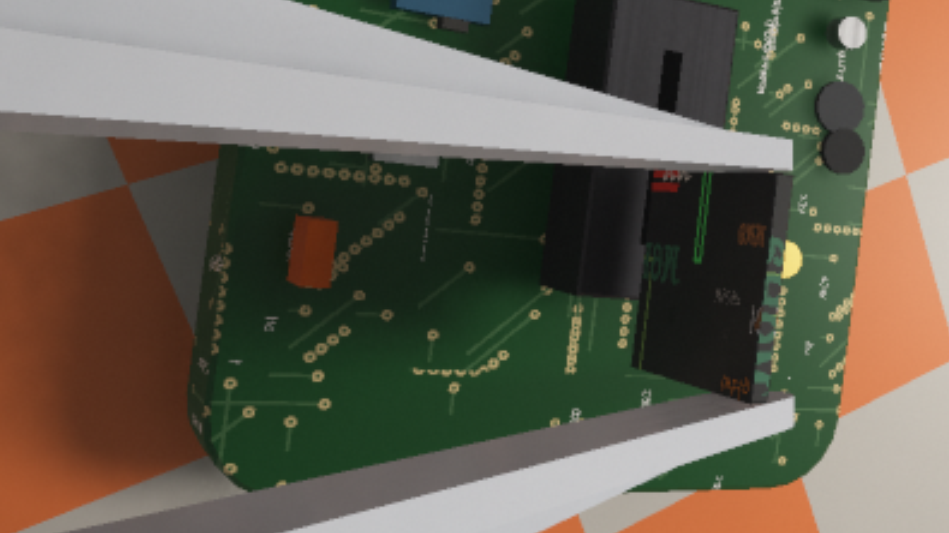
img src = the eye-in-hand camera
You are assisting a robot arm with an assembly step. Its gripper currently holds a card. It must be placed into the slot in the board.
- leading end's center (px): (650, 268)
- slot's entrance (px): (661, 148)
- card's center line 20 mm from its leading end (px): (721, 280)
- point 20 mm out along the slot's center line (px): (732, 151)
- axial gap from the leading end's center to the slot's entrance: 3 mm
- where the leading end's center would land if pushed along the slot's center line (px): (641, 266)
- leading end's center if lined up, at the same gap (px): (670, 148)
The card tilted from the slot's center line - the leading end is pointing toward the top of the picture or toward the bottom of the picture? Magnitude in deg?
1 deg down
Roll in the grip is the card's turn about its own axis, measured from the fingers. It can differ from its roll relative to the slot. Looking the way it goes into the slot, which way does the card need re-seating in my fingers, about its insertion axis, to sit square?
Counterclockwise
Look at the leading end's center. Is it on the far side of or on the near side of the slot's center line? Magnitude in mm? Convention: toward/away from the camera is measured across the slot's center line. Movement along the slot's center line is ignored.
0 mm
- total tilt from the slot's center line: 1 deg
